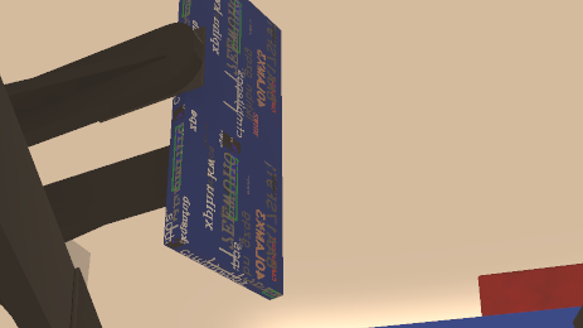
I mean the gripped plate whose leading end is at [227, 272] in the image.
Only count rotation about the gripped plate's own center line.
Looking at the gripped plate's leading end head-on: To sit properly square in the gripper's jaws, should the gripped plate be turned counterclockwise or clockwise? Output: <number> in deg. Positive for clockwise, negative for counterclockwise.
15
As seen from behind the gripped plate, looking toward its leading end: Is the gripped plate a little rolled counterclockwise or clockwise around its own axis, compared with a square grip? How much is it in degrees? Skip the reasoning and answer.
15 degrees clockwise
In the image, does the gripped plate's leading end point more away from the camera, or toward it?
toward
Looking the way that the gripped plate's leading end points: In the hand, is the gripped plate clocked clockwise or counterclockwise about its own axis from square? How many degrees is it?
15 degrees clockwise
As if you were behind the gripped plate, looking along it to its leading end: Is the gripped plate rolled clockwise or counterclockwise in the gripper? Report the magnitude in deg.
15 degrees clockwise
